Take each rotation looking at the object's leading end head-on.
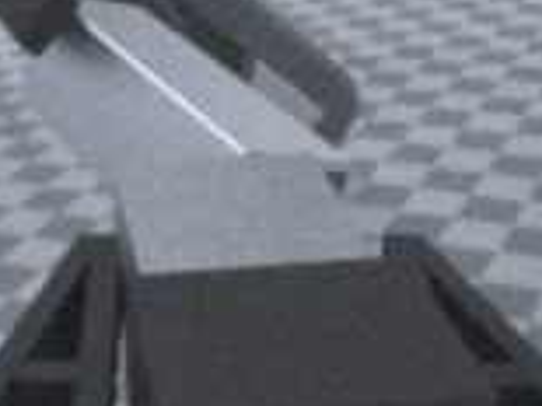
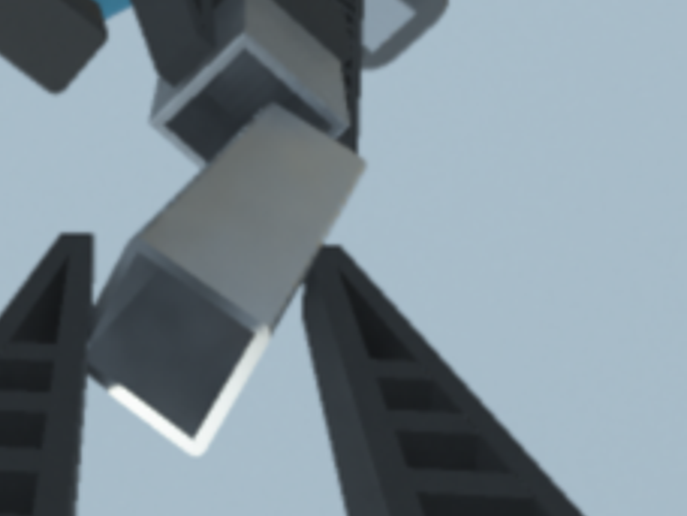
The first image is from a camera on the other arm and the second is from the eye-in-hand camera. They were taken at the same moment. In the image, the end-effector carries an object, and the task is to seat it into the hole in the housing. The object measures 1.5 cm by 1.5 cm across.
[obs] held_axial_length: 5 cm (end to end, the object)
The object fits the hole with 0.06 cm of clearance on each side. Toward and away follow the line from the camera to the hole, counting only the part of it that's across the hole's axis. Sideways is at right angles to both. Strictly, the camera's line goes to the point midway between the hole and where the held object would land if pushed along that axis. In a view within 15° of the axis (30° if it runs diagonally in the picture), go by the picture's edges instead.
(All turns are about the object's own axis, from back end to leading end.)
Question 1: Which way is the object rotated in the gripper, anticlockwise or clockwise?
anticlockwise

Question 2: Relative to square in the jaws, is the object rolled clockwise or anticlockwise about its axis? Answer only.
anticlockwise
